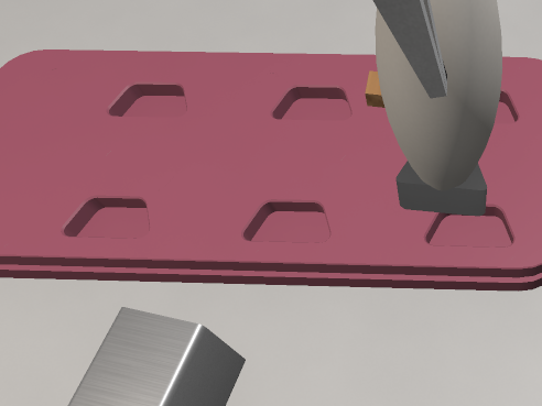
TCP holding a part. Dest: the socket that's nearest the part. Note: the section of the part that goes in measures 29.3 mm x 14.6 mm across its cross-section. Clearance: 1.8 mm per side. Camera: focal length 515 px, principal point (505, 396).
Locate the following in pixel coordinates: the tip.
(444, 196)

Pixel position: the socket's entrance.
(470, 224)

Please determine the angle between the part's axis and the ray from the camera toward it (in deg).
42°

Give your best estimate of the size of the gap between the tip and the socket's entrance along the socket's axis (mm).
15.0 mm

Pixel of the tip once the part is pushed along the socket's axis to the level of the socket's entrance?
(449, 224)

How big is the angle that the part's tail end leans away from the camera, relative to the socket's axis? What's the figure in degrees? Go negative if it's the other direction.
1

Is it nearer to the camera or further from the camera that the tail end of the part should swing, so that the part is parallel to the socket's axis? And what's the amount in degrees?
Nearer, 1°

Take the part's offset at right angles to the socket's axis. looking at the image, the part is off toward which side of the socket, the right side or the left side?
the left side

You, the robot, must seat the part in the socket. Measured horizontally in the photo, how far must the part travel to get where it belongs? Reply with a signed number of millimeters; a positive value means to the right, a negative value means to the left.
+7.9 mm

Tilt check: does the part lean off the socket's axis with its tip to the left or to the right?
Left

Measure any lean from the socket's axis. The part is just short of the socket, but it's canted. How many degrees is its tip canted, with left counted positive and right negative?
+6°

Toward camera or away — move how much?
1.4 mm toward the camera.

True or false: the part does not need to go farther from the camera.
True
